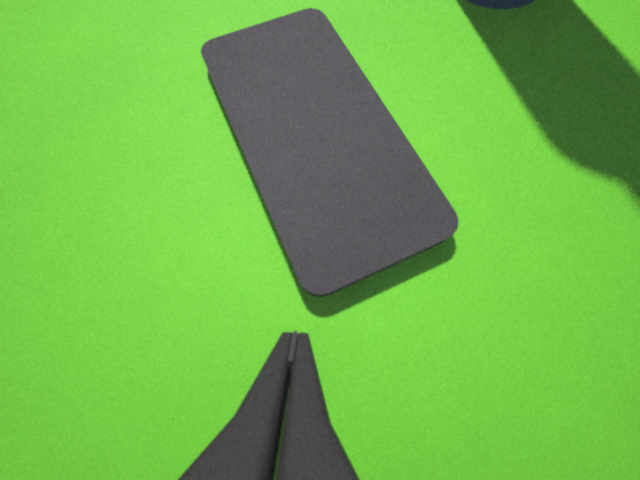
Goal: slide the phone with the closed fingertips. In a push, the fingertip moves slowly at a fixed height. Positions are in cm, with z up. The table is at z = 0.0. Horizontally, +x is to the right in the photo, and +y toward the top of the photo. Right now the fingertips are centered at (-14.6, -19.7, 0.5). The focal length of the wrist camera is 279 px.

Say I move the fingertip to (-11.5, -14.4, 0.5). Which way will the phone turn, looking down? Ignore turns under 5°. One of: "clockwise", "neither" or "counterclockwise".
counterclockwise

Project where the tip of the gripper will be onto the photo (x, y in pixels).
(368, 215)

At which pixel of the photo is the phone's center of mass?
(314, 130)

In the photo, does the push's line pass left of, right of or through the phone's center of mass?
Right of it

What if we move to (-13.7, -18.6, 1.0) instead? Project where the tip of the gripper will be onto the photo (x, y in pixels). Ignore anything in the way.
(317, 313)

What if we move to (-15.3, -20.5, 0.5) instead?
(274, 366)
